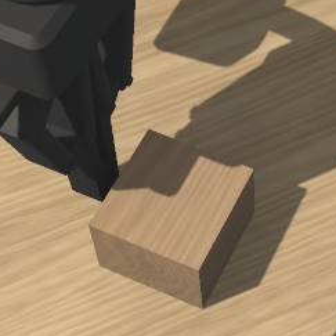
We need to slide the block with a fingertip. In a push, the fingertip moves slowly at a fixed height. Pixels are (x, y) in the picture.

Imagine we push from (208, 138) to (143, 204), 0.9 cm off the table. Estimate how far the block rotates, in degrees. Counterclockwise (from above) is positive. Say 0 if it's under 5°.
32
